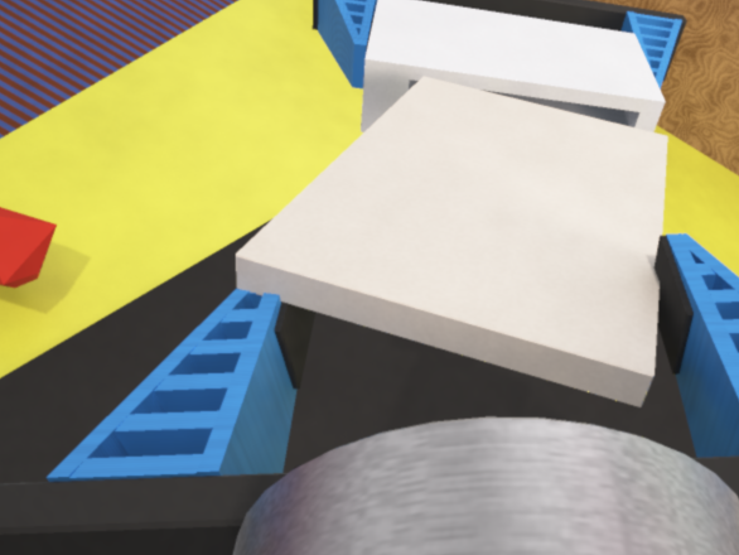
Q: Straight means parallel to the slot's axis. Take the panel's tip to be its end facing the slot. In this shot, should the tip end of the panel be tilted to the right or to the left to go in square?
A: It should be tilted to the left.
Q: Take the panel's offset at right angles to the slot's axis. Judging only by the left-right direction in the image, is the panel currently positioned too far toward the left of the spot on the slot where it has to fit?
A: No
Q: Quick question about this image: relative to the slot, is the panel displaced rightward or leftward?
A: It's displaced rightward.
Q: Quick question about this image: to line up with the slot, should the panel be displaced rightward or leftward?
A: It should be displaced leftward.
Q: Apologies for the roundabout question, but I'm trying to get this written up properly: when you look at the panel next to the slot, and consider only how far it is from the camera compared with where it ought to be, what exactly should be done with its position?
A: Move it farther from the camera
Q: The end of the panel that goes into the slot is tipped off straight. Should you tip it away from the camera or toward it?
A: toward
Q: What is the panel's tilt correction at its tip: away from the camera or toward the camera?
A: The tip needs 13° toward the camera.
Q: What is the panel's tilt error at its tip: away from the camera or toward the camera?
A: The tip is off by 13° away from the camera.
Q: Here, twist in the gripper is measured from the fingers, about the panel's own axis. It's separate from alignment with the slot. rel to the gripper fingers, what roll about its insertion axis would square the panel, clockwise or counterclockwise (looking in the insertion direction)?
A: counterclockwise
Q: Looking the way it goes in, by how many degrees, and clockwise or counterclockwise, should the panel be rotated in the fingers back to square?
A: It should be rotated 12° counterclockwise back to square.
